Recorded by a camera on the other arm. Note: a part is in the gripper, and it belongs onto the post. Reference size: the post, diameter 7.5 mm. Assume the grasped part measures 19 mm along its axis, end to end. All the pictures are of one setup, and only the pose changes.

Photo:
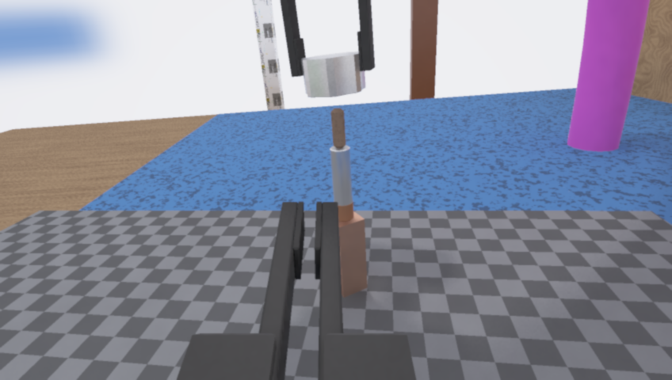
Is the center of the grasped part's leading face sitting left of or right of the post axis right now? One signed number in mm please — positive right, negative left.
-0.4

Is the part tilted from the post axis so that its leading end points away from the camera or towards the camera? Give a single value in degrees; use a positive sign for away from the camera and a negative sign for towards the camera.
0
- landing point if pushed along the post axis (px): [336, 109]
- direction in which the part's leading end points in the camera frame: [0.12, 0.91, 0.39]

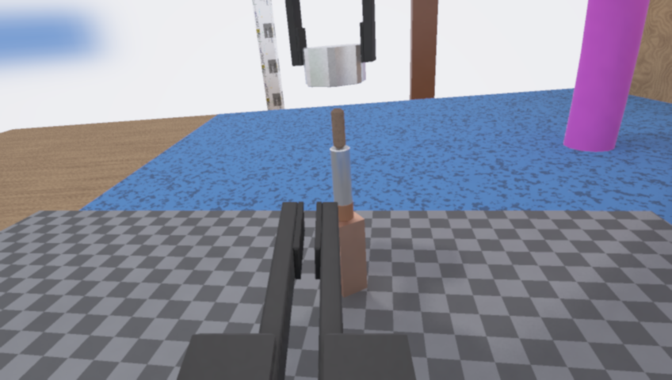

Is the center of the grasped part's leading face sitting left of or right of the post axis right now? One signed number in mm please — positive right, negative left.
0.0

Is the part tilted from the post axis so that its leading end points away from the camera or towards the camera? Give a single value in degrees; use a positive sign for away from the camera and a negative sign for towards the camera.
0
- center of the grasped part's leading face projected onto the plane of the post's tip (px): [337, 108]
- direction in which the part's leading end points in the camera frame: [0.08, 0.92, 0.39]

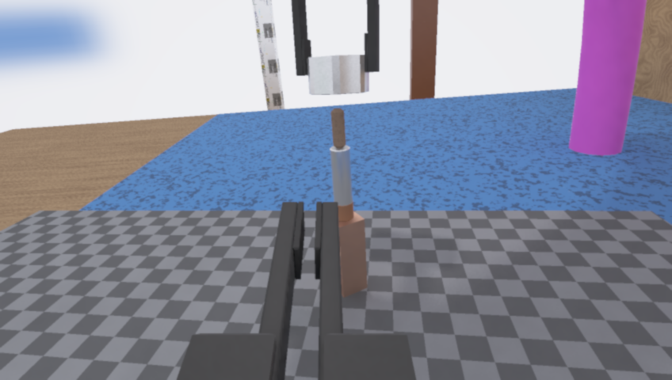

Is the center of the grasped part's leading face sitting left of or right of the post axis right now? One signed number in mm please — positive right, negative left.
1.5

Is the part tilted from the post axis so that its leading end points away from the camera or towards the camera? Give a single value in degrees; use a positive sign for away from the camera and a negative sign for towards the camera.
-6
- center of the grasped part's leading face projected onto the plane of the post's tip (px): [339, 108]
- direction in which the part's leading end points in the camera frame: [0.05, 0.96, 0.28]

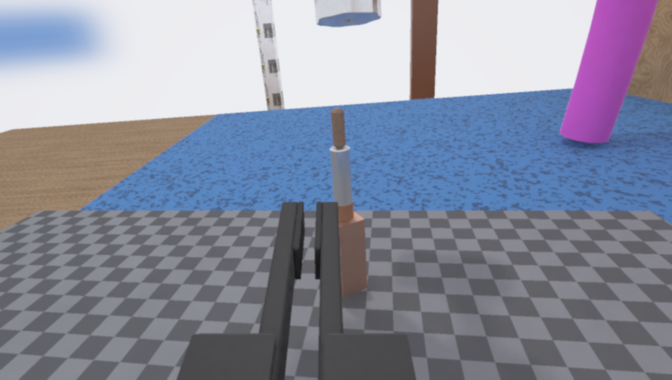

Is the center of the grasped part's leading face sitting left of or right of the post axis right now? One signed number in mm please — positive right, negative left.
8.7

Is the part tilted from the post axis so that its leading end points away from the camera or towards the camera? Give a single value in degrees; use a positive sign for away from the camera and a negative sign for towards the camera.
-9
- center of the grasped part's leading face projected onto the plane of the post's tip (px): [352, 108]
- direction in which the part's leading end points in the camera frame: [0.08, 0.97, 0.23]

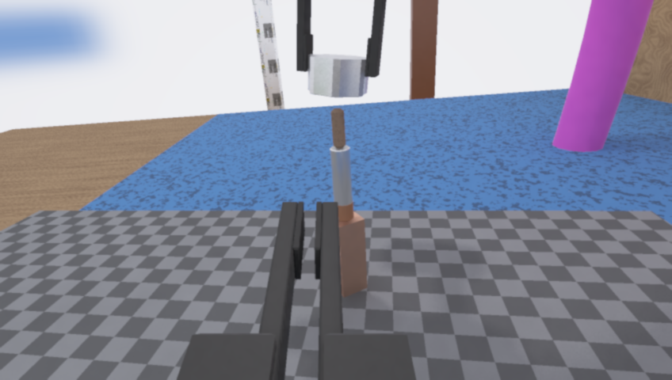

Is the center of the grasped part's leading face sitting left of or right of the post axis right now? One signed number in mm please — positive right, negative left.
0.5

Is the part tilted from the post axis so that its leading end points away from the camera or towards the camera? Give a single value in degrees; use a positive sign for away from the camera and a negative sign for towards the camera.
1
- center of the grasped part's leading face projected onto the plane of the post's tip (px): [338, 108]
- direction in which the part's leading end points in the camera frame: [-0.04, 0.91, 0.40]

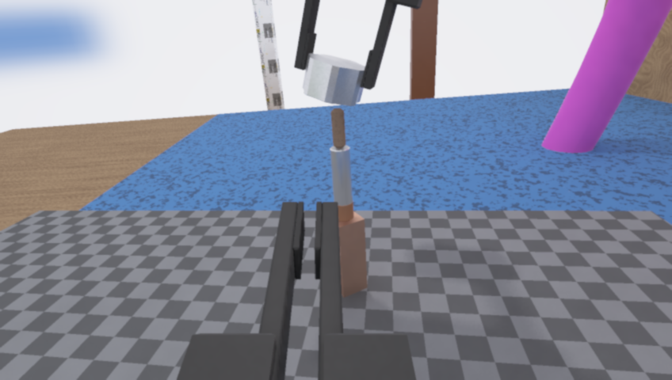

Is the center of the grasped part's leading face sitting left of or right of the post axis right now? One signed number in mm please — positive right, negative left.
-3.1

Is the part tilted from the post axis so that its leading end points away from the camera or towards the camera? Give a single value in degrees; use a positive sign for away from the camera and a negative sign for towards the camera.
5
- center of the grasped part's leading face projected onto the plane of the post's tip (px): [331, 108]
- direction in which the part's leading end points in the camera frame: [-0.21, 0.87, 0.45]

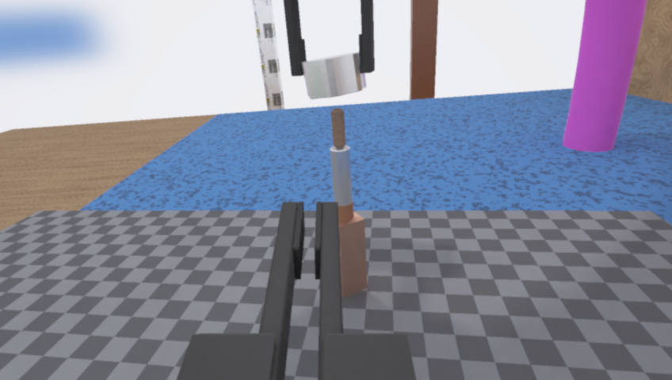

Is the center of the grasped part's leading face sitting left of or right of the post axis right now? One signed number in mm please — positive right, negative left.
0.4

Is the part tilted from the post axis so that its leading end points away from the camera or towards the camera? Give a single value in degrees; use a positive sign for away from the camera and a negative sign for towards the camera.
-1
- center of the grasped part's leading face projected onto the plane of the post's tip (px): [337, 108]
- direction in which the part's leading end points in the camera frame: [0.17, 0.92, 0.36]

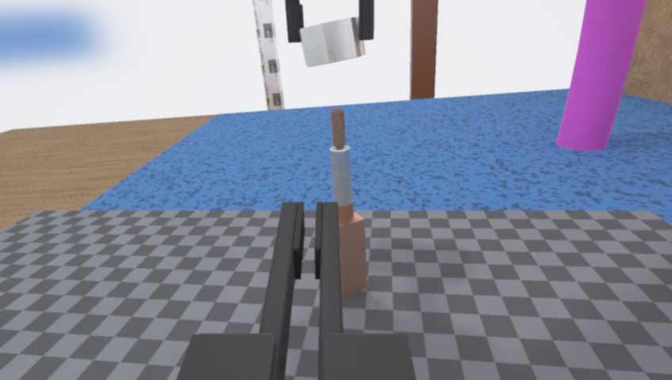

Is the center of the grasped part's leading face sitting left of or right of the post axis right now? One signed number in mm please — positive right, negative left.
0.8

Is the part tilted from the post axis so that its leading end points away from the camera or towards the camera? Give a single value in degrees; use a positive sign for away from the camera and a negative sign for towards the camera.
-2
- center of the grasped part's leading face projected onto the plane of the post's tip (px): [338, 107]
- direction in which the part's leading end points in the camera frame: [0.19, 0.92, 0.35]
